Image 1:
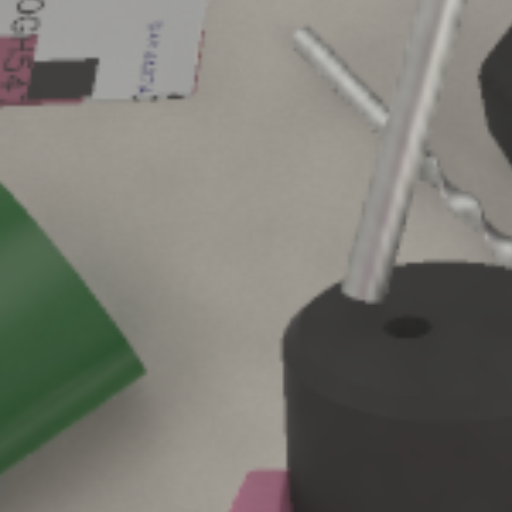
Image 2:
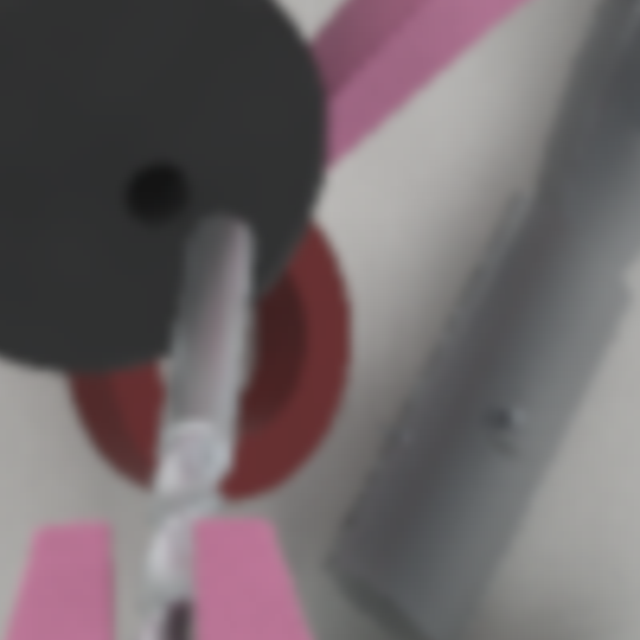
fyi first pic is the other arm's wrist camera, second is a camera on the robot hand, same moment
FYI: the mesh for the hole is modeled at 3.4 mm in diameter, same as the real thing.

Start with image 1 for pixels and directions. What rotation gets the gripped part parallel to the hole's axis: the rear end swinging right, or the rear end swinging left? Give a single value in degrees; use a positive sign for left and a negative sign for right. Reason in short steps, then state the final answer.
Leading end at x=361, y=298
20 mm back along its center line: x=437, y=20
If it were straight, that would be at x=355, y=23
The difference has a component of 82.9 px right
At about 15.18 px/mm, that's 82.9 / 15.18 = 5.5 mm
Its rear end leans asin(5.5 / 20) = 16° that way, so its leading end points left
Final answer: +16
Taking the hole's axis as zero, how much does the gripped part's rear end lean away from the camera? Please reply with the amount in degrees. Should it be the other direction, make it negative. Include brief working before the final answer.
If it were straight, the gripped part would be seen about 63° from end-on
It's seen about 75° from end-on
Its rear end leans 75 - 63 = 12° away from the camera, so its leading end points toward the camera
Final answer: +12
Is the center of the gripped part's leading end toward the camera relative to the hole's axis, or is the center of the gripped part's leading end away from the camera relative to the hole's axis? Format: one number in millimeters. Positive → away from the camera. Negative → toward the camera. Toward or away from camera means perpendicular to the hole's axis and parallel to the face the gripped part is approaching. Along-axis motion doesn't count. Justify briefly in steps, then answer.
Image 1: leading end at x=361, y=298, hole at x=407, y=327
Image 2: leading end at x=221, y=242, hole at x=157, y=194
Let g be the gap along the axis, d the offset away from image 1's camera, and s the offset to the right in image 1
s ≈ -3.2 mm
In image 1 it looks 2.0 mm out along the axis: 0.89 g + 0.46 d + 0.01 s = 2.0
In image 2 it looks 1.1 mm across the axis (right is positive): -0.96 d - 0.3 s = 1.1
Solving: g = 2.4 mm, d = -0.1 mm
Final answer: -0.1
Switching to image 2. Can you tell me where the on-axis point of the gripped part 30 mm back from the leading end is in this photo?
x=187, y=509
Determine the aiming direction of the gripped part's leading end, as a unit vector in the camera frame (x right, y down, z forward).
[0.07, -0.39, 0.92]
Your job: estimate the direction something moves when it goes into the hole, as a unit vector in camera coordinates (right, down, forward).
[-0.26, -0.40, 0.88]
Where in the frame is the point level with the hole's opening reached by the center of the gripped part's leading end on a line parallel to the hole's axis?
x=207, y=224
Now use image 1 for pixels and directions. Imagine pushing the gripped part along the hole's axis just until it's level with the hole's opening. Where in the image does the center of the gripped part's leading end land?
x=362, y=329
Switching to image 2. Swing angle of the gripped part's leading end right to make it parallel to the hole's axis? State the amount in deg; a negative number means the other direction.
-19
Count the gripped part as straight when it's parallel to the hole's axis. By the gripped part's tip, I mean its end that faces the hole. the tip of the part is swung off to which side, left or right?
right
